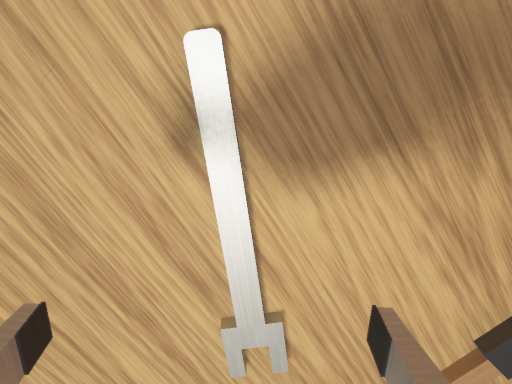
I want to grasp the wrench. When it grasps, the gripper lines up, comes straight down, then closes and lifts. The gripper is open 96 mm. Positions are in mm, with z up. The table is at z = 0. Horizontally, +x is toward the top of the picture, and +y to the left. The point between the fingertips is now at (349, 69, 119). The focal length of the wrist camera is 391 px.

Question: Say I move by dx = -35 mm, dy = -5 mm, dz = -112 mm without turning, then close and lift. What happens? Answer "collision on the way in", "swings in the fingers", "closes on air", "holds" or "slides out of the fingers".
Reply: holds

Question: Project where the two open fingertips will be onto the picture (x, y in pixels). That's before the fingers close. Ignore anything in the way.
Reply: (158, 241) and (317, 243)

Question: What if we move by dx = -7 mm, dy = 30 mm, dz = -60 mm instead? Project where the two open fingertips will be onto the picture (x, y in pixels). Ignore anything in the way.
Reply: (49, 242) and (263, 245)

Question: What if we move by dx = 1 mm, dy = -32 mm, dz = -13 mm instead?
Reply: (164, 288) and (451, 291)

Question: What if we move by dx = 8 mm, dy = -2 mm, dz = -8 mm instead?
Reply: (62, 282) and (369, 285)

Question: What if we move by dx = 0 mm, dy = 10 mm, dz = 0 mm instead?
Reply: (15, 319) and (335, 322)

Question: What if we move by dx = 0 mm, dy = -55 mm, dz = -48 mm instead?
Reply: (237, 239) and (465, 243)

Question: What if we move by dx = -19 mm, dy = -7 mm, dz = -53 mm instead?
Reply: (130, 273) and (345, 275)
